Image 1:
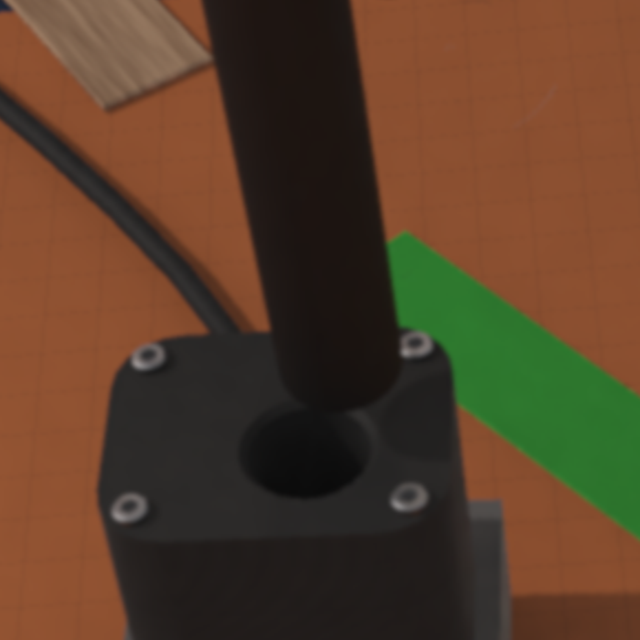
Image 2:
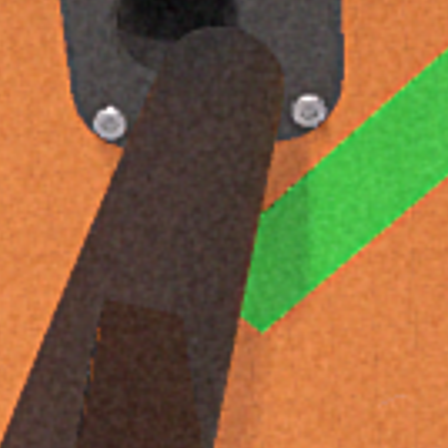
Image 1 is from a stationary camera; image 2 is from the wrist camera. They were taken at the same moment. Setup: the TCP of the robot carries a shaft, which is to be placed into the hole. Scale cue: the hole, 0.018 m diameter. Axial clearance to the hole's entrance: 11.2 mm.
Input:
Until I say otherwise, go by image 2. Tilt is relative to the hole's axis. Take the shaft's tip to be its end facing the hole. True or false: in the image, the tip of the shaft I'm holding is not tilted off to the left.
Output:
True
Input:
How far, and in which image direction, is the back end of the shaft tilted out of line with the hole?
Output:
9° to the left
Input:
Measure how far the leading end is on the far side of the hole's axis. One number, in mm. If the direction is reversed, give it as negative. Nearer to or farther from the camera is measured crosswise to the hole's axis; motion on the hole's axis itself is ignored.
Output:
5.3
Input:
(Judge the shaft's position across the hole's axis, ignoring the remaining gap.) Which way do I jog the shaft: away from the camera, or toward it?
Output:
toward
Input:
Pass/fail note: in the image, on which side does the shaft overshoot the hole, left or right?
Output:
Right
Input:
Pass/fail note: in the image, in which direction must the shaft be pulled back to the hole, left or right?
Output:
Left
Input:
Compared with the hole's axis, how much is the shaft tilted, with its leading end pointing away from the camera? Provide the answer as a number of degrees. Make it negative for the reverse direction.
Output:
-1
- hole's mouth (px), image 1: (308, 447)
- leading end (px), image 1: (340, 361)
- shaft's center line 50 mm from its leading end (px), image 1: (299, 127)
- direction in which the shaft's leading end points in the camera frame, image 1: [0.10, 0.55, 0.83]
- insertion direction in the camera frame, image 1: [0.10, 0.67, 0.74]
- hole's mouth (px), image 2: (178, 23)
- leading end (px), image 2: (221, 85)
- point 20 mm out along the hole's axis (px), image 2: (176, 74)
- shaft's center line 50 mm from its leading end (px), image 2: (160, 278)
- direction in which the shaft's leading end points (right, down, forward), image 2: [0.12, -0.63, 0.77]
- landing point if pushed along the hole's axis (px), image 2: (219, 56)
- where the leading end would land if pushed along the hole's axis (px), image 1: (349, 416)
